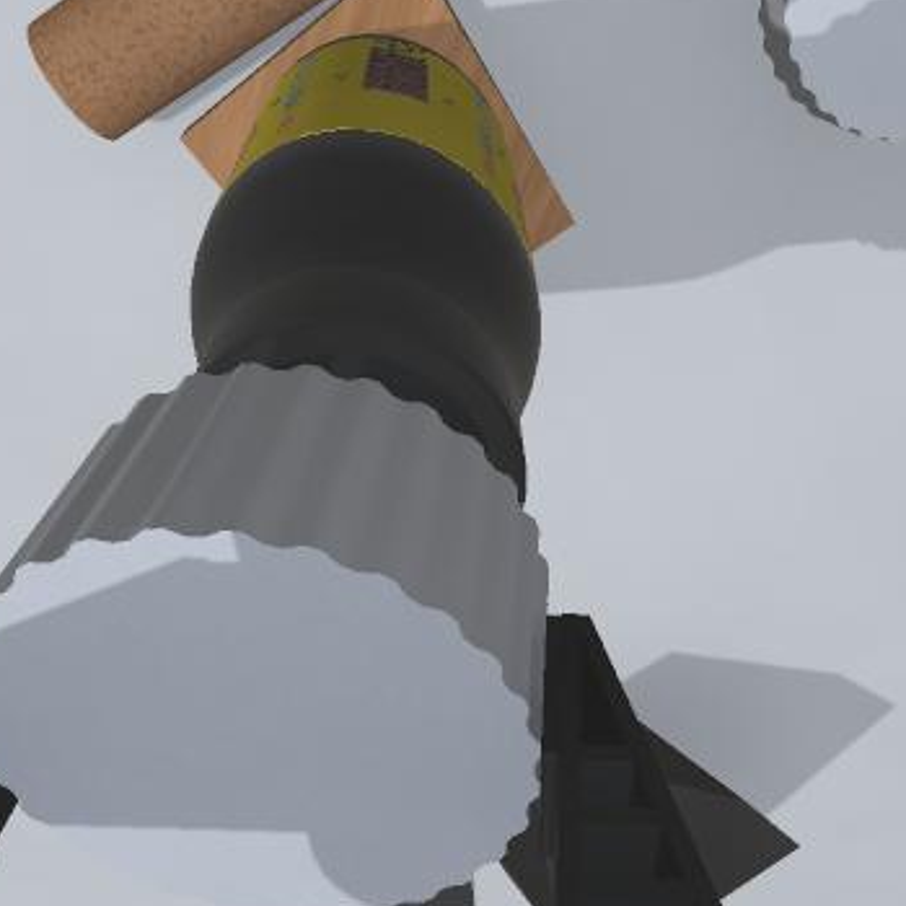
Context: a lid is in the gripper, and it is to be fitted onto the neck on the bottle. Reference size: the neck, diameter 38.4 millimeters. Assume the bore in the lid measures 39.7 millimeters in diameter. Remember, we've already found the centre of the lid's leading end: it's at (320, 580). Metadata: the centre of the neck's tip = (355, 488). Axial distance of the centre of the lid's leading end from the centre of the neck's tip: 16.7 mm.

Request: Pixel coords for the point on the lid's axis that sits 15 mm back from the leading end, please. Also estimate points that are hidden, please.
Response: (285, 687)
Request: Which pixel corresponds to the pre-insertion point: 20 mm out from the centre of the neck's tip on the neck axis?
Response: (343, 602)
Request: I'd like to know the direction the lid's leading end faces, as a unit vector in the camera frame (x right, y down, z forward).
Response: [0.01, -0.68, 0.73]
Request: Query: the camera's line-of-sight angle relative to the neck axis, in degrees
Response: 33 degrees
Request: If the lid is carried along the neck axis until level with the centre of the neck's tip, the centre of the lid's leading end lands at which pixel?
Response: (332, 487)
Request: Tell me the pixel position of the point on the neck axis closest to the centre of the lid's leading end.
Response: (346, 581)
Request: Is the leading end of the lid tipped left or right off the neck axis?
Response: Right
